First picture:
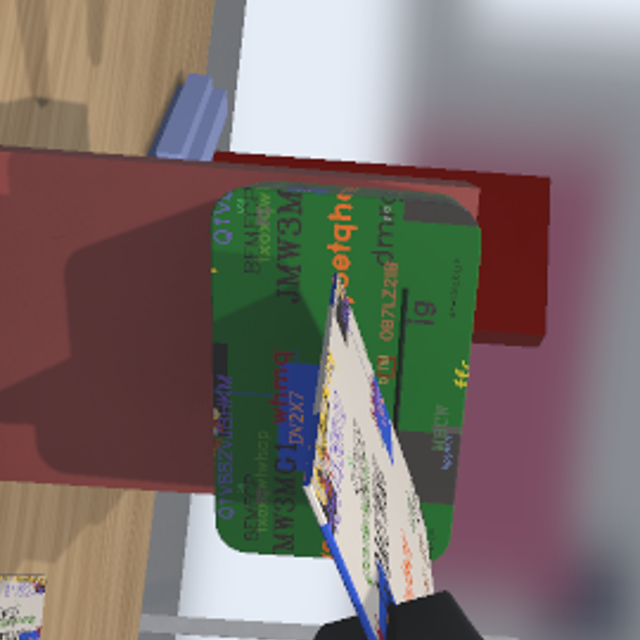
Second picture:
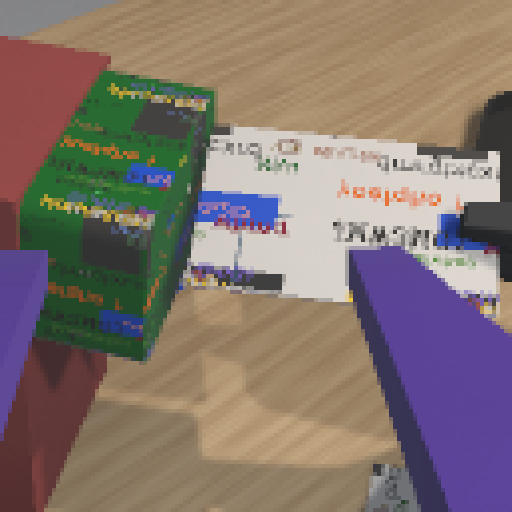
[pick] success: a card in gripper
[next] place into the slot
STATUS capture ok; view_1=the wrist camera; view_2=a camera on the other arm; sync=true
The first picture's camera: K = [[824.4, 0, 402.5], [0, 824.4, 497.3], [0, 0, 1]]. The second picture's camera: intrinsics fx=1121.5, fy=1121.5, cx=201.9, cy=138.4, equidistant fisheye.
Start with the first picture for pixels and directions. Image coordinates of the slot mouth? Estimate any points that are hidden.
(395, 421)
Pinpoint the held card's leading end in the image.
(382, 402)
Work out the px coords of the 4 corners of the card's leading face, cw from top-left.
(336, 280), (340, 278), (421, 508), (417, 509)
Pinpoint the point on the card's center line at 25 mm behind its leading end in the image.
(384, 456)
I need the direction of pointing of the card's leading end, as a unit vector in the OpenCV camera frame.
[-0.04, -0.47, 0.88]
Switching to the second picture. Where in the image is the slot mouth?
(189, 179)
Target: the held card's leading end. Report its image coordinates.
(199, 201)
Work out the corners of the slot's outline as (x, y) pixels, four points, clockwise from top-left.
(210, 129), (210, 133), (164, 235), (164, 231)
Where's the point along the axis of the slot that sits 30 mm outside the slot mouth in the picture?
(290, 199)
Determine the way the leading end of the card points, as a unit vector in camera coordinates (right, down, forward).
[-0.99, -0.10, 0.12]
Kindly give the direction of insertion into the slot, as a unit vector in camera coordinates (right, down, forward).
[-0.97, -0.19, 0.17]
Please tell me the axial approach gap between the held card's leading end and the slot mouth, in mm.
5
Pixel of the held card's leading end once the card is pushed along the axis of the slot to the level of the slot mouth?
(184, 198)
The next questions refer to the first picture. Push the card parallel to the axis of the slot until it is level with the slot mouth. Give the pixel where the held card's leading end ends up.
(382, 396)
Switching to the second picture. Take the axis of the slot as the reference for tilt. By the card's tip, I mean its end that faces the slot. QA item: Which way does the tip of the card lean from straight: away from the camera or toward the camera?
The tip leans 2° toward the camera.
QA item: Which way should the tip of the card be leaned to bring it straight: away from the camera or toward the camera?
The tip should be leaned 2° away from the camera.
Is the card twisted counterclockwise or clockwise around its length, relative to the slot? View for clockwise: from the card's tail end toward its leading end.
Counterclockwise
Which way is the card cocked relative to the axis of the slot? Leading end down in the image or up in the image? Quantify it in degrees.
5 degrees down
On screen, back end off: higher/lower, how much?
Higher, 5°
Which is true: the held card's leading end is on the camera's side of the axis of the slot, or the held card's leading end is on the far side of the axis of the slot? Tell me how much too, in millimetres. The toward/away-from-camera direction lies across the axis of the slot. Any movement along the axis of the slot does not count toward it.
2 mm to the camera's side
